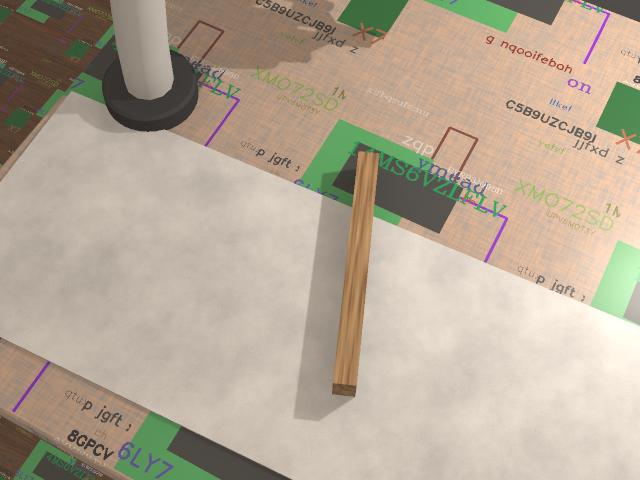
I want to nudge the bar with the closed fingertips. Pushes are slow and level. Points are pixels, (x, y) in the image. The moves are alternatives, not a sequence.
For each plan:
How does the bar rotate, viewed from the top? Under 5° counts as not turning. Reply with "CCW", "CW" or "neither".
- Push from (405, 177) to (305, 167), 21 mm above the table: CCW
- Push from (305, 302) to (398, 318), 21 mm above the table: CCW
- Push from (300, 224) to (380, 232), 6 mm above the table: CW
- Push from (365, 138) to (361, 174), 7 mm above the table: neither
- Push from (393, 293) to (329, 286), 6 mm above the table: CW
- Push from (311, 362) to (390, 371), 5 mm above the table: CCW
